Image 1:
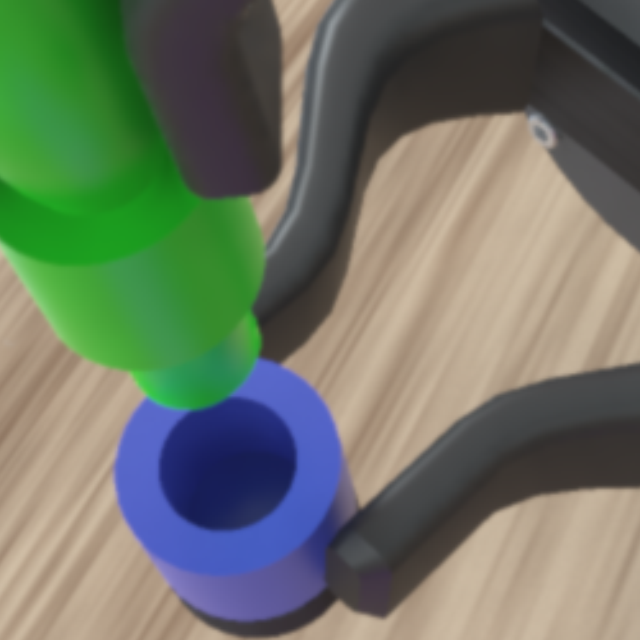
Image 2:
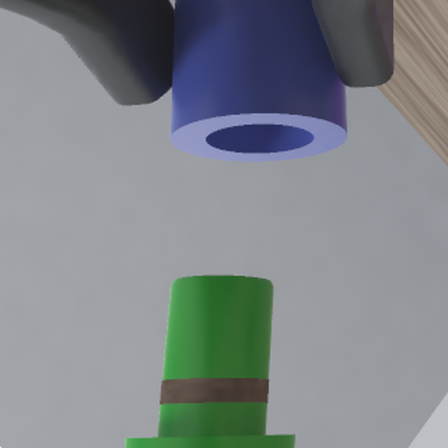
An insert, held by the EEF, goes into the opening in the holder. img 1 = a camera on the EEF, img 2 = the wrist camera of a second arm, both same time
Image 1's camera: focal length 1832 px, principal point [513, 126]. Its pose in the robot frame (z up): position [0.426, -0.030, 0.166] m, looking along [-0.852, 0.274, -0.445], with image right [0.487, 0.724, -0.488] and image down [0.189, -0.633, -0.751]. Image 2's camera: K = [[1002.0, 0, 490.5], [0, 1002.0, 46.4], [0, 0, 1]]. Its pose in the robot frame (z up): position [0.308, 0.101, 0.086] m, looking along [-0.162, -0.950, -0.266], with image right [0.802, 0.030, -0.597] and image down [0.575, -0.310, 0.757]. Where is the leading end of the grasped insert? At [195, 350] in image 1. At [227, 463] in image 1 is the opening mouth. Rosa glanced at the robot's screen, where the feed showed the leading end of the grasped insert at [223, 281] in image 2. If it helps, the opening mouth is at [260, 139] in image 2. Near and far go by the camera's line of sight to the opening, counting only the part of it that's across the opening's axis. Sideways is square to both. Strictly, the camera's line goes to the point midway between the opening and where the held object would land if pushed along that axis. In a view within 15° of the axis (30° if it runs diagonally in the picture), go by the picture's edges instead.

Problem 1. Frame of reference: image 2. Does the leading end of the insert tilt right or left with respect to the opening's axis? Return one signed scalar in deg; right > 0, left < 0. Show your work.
Leading end at [223, 281]
10 mm back along its center line: [216, 372]
If it were straight, that would be at [222, 372]
The difference has a component of 5.4 px left
At about 9.3 px/mm, that's 5.4 / 9.3 = 0.6 mm
Its tail end leans asin(0.6 / 10) = 3° that way, so its leading end points right
=> 3
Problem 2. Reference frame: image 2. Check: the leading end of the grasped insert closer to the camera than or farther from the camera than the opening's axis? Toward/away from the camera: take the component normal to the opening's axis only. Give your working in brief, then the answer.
Image 2: leading end at [223, 281], opening at [260, 139]
Image 1: leading end at [195, 350], opening at [227, 463]
Let g be the gap along the axis, d the offset away from image 2's camera, and s the offset to the right in image 2
s ≈ -4.2 mm
In image 2 it looks 16.3 mm out along the axis: 0.96 g + 0.28 d = 16.3
In image 1 it looks 1.7 mm across the axis (right is positive): -1.0 d + 0.06 s = 1.7
Solving: g = 17.5 mm, d = -2.0 mm
=> closer
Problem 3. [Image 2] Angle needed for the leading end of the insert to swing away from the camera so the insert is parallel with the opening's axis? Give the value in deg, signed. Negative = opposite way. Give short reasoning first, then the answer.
If it were straight, the insert would be seen about 82° from end-on
It's seen about 83° from end-on
Its tail end leans 83 - 82 = 1° farther from the camera, so its leading end points closer to the camera
=> 1
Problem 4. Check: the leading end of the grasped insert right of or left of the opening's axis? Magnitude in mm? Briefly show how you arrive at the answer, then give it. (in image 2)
Leading end at [223, 281], opening at [260, 139]
Gap along the axis ≈ 17.5 mm
Pushed straight in, it lands at [225, 135]
Its miss has a component of 35.1 px left
Scale that way ≈ 8.4 px/mm
Offset = 35.1 / 8.4 = 4.2 mm
=> 4.2 mm left
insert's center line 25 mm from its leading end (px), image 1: [127, 216]
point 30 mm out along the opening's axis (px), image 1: [171, 346]
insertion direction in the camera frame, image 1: [0.01, 0.47, 0.88]
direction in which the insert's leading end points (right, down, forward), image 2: [-0.02, -0.94, 0.35]
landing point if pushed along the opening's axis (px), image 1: [225, 416]
